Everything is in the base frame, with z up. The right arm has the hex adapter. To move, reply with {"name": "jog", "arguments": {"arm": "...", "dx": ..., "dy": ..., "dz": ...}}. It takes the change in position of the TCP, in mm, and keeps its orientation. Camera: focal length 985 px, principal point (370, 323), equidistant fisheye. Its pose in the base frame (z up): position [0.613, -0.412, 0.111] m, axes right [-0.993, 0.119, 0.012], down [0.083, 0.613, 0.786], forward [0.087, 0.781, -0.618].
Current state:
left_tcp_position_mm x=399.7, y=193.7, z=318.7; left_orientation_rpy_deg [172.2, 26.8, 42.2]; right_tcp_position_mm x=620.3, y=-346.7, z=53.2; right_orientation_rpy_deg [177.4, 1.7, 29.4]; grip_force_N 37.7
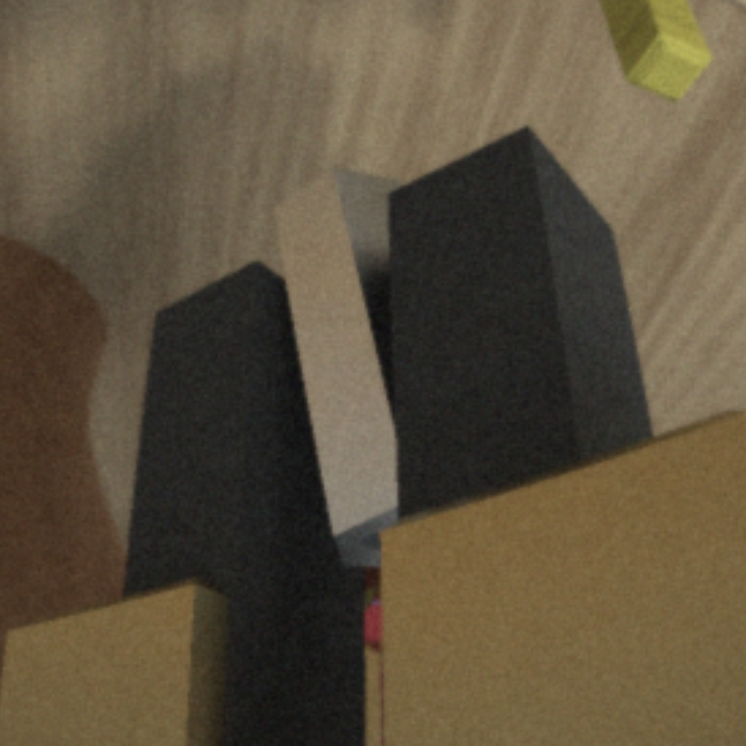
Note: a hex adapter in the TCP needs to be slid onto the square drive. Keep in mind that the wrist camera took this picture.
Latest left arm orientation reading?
[172.2, 26.8, 42.2]

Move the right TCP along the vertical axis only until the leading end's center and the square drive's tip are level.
{"name": "jog", "arguments": {"arm": "right", "dx": 0.0, "dy": 0.0, "dz": -7.6}}

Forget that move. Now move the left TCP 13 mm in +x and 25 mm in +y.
{"name": "jog", "arguments": {"arm": "left", "dx": 13.0, "dy": 25.0, "dz": 0.0}}
